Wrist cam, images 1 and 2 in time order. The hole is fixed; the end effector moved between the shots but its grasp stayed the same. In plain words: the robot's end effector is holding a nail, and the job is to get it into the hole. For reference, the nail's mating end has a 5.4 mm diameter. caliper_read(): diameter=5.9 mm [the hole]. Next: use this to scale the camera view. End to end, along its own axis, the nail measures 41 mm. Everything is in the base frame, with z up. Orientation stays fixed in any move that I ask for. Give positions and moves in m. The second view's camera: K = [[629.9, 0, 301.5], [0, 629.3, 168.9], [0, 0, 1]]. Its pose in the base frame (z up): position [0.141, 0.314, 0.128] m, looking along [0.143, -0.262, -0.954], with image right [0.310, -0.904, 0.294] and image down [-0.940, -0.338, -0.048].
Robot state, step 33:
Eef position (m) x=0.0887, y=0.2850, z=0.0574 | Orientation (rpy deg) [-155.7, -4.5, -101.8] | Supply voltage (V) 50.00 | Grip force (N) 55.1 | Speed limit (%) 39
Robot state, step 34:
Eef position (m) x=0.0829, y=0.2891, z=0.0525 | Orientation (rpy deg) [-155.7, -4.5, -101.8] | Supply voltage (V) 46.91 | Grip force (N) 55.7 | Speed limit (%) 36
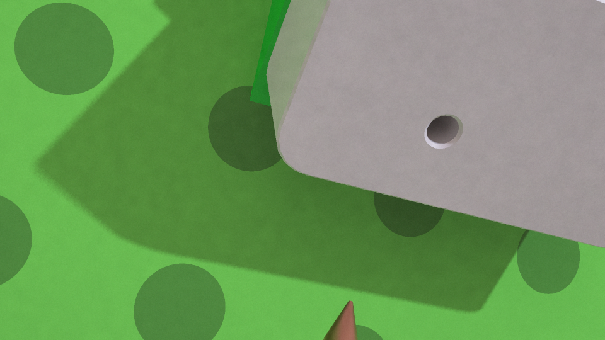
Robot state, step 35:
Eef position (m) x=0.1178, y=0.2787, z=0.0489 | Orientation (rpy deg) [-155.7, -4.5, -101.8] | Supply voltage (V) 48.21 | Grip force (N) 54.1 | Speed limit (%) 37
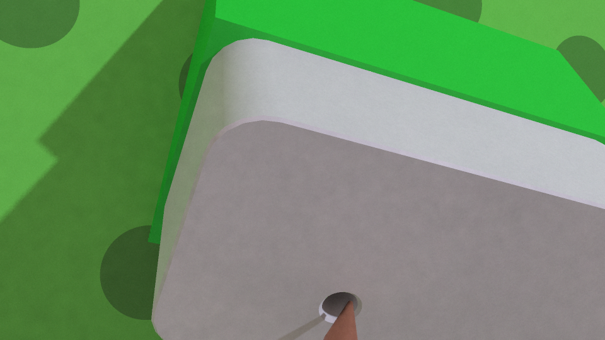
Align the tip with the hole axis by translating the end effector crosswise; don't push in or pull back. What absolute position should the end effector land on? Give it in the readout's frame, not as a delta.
x=0.1162, y=0.2795, z=0.0478
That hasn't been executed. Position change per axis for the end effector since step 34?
x=0.0349, y=-0.0104, z=-0.0036
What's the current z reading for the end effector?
0.0489 m
